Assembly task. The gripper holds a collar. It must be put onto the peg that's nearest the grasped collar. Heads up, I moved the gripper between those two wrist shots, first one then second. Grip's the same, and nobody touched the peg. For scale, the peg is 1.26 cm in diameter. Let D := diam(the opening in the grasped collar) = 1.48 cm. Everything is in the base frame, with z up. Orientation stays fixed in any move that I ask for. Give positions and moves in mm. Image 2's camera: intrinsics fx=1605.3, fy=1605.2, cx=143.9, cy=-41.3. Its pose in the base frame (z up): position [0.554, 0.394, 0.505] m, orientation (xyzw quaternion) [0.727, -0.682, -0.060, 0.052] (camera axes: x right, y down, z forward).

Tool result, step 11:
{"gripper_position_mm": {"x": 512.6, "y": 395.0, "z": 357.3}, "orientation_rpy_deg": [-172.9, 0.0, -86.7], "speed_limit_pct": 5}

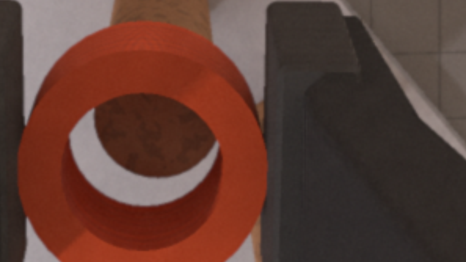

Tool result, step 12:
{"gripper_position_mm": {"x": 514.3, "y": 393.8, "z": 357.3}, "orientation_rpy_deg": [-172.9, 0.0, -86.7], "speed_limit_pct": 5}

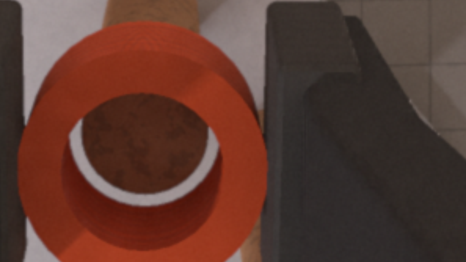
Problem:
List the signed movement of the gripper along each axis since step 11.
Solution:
{"x": 1.7, "y": -1.2, "z": 0.0}
